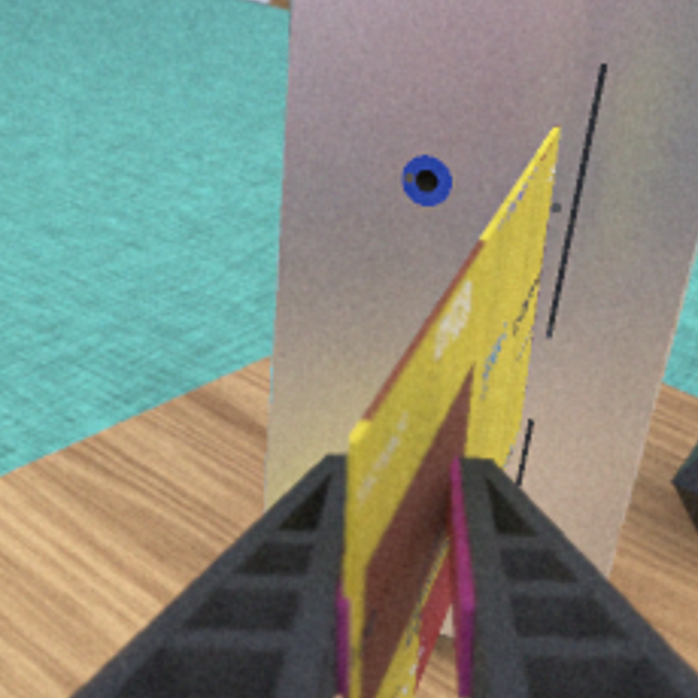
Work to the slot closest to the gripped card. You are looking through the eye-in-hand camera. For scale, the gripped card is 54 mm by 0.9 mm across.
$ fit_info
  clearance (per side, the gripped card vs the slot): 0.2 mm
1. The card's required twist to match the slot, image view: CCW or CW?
CW

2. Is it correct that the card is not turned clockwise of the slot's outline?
Yes

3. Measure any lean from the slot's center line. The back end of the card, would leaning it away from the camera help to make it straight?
No

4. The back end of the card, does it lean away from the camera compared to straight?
Yes

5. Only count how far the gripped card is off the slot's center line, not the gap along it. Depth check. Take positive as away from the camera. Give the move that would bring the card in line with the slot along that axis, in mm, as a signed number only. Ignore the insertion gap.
-2.7

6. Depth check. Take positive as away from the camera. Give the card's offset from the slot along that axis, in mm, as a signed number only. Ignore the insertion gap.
+2.7
